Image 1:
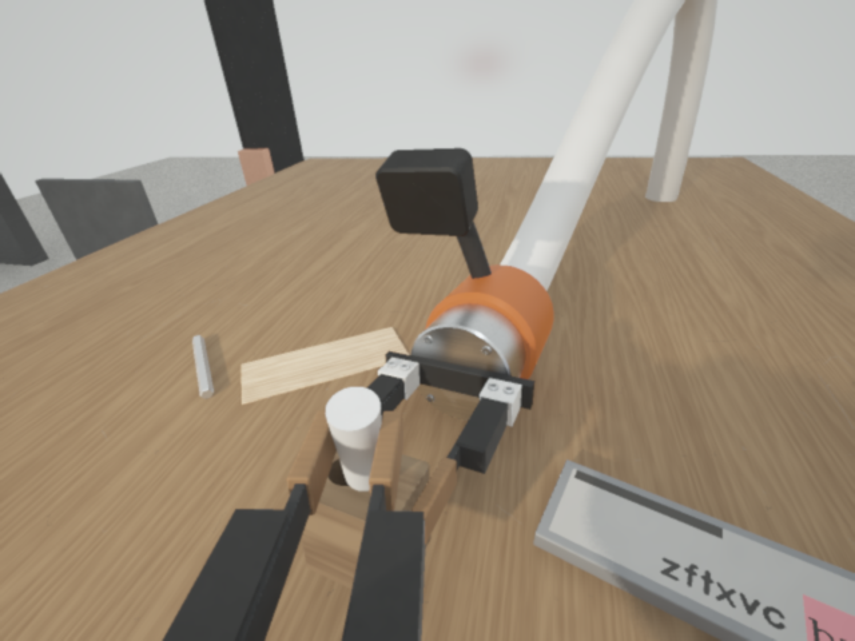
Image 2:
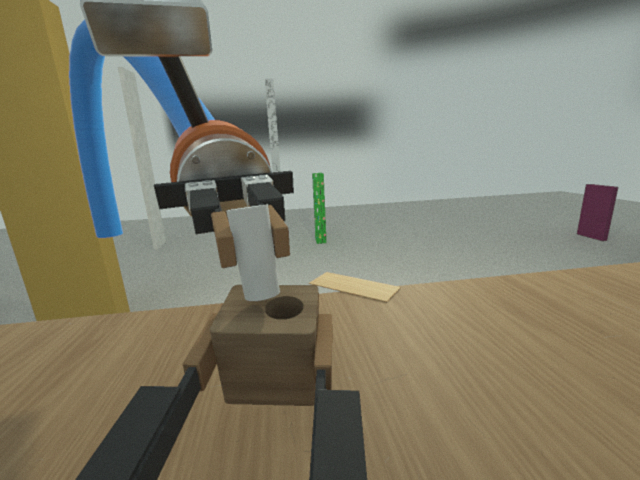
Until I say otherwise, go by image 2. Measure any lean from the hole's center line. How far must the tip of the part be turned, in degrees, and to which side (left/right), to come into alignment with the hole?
4 degrees, left
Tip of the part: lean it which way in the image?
Left
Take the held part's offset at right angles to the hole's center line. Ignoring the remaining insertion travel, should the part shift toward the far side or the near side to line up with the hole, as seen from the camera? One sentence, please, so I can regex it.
It should shift toward the near side.
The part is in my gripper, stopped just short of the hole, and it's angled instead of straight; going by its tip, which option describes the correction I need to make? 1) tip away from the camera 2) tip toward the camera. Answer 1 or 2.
1
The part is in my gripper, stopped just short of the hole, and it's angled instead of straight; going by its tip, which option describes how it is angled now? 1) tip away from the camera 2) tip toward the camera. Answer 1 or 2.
2
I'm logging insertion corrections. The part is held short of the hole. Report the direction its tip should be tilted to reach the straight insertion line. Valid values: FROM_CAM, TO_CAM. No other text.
FROM_CAM
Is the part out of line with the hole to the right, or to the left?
left
